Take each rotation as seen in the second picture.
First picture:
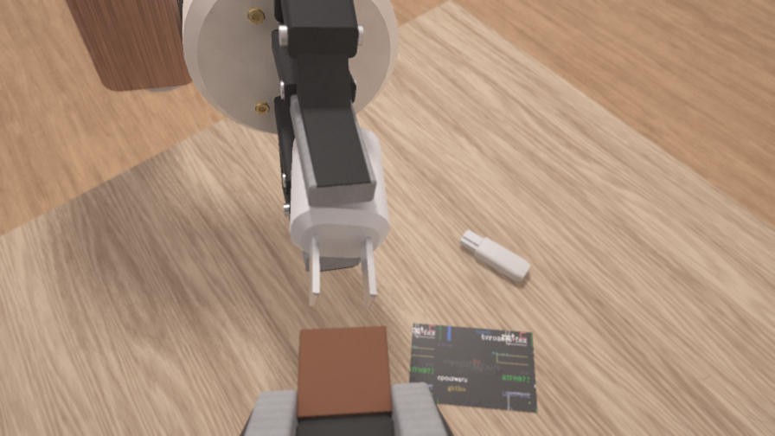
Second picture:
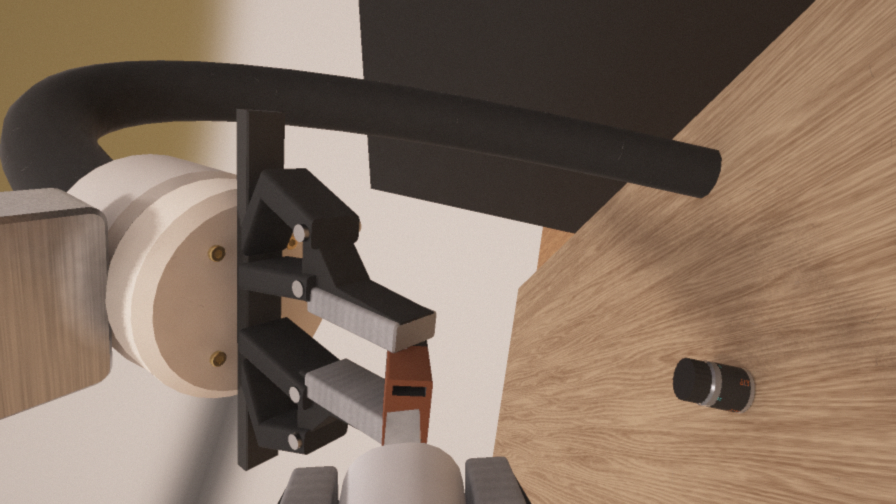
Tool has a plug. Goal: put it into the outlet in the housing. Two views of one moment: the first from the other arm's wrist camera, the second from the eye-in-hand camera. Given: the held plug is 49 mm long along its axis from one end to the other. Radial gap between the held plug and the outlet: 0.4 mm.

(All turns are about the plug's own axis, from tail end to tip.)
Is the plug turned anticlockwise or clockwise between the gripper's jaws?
anticlockwise
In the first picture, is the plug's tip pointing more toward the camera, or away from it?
toward
